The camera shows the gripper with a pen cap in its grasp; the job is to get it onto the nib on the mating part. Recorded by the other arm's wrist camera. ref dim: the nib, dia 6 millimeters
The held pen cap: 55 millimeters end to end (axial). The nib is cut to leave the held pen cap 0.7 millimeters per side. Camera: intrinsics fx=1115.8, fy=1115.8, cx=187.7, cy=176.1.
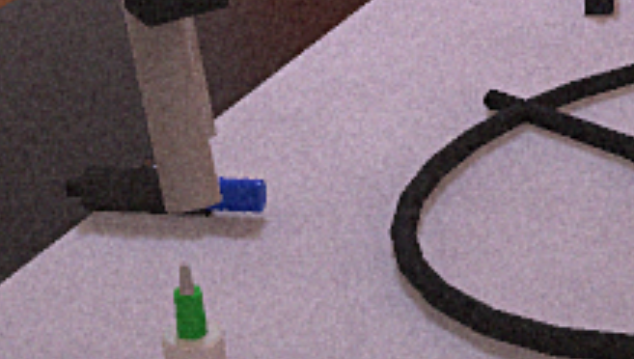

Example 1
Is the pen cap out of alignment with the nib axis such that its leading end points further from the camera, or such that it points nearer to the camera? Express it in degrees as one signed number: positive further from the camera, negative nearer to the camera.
-20
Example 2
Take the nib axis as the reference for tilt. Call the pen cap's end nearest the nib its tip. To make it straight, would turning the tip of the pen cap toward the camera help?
No
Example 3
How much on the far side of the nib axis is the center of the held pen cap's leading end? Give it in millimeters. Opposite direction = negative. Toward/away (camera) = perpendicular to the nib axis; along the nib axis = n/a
-9.5
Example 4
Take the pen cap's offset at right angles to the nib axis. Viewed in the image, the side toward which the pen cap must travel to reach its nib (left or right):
Left
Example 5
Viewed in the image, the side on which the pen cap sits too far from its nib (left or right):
Right
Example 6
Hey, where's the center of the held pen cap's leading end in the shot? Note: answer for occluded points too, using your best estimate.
[194, 206]
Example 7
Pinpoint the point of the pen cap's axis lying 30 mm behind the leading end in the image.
[159, 37]
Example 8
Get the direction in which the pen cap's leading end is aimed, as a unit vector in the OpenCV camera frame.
[0.20, 0.97, 0.10]
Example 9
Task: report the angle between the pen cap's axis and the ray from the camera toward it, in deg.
83°
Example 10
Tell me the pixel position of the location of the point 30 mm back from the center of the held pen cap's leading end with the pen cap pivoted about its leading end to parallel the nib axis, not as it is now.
[175, 44]
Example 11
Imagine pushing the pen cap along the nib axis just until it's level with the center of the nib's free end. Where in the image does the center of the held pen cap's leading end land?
[203, 288]
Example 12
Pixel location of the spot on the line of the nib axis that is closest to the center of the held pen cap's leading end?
[174, 185]
